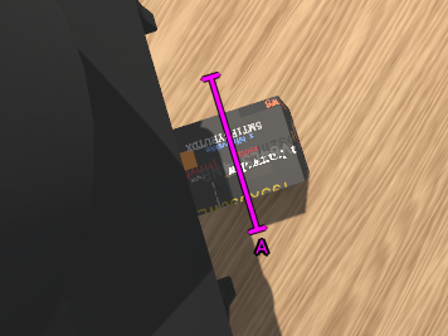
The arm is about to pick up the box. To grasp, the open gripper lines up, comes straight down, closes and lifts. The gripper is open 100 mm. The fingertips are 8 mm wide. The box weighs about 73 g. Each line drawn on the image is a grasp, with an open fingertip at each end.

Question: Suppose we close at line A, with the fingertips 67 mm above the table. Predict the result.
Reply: It's held firmly, and lifts cleanly.
